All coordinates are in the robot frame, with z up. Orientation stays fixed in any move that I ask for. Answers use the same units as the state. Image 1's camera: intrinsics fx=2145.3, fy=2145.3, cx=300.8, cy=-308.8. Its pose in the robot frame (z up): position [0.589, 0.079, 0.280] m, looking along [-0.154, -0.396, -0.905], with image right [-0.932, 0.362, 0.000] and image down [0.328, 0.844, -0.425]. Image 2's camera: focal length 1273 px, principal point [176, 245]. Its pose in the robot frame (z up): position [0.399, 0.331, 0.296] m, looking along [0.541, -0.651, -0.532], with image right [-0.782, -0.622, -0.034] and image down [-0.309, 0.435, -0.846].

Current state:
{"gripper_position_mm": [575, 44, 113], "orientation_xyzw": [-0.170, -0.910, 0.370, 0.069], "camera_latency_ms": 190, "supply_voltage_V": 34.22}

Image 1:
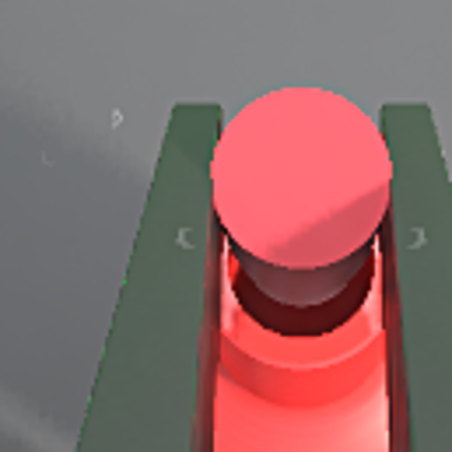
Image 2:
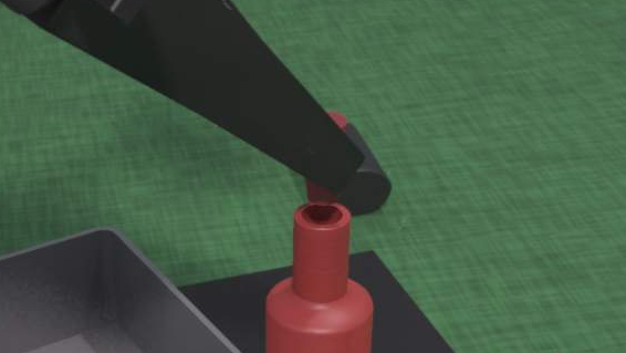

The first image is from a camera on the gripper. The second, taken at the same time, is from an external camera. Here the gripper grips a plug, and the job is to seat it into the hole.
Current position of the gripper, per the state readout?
[575, 44, 113]
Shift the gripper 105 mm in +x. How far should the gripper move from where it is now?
[105, 0, 0]
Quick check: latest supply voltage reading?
34.22 V
